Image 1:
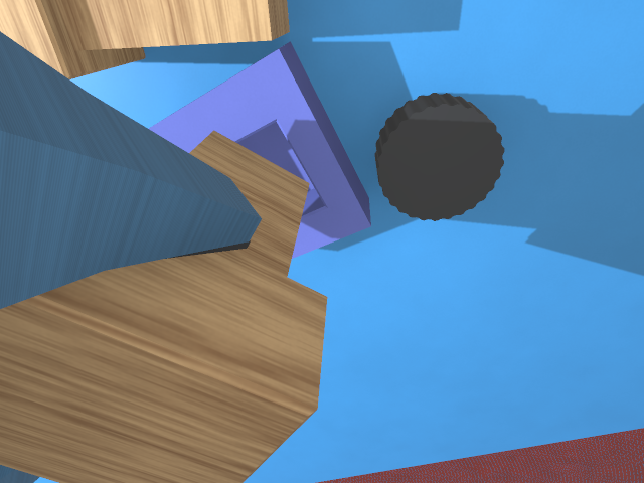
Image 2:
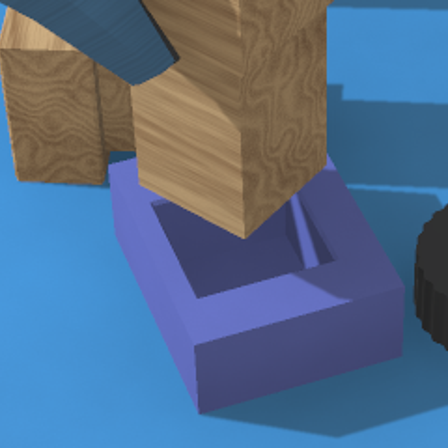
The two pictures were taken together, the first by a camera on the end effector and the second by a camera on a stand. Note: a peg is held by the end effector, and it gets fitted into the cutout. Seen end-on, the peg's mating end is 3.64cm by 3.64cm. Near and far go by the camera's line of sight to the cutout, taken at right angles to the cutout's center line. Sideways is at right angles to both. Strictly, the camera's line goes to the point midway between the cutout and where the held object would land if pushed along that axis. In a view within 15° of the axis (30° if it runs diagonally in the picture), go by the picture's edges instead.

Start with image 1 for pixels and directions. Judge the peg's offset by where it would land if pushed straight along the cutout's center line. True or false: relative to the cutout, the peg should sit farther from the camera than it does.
True
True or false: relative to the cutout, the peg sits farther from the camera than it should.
False
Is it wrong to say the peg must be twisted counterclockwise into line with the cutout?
Yes
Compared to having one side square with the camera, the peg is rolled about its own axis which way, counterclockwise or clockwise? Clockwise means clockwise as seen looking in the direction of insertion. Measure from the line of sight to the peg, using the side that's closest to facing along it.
Counterclockwise
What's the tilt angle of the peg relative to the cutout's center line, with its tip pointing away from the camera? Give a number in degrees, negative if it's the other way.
0.0
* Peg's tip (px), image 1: (242, 198)
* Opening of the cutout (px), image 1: (260, 187)
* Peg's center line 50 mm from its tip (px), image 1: (193, 285)
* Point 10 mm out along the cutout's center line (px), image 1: (255, 198)
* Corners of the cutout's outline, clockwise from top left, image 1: (193, 166), (275, 122), (324, 207), (247, 240)
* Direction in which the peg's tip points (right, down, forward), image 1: [0.07, -0.54, 0.84]
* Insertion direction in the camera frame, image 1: [0.07, -0.54, 0.84]
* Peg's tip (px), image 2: (233, 174)
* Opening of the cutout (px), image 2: (243, 230)
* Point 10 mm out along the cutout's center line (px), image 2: (242, 203)
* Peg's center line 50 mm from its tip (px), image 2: (226, 27)
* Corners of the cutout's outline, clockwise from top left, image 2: (154, 203), (284, 168), (334, 258), (199, 295)
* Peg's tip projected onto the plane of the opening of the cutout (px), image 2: (235, 221)
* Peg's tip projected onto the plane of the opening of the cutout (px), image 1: (253, 179)
